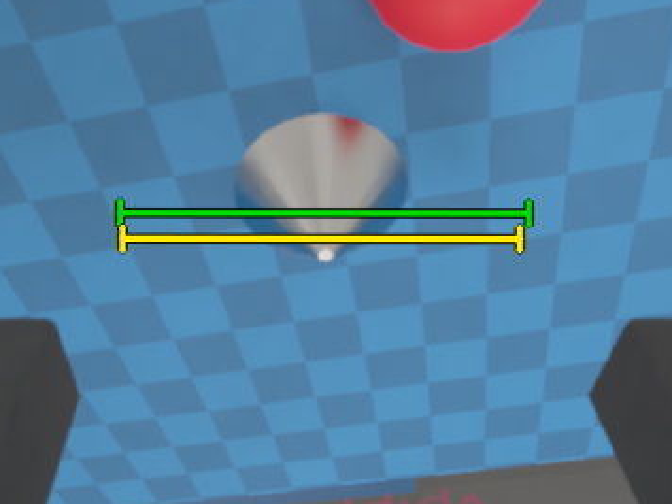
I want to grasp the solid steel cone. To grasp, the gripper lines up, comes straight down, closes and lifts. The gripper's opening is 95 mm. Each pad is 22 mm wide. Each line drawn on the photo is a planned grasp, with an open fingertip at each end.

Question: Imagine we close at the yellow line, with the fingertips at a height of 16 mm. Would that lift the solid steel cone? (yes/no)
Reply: no
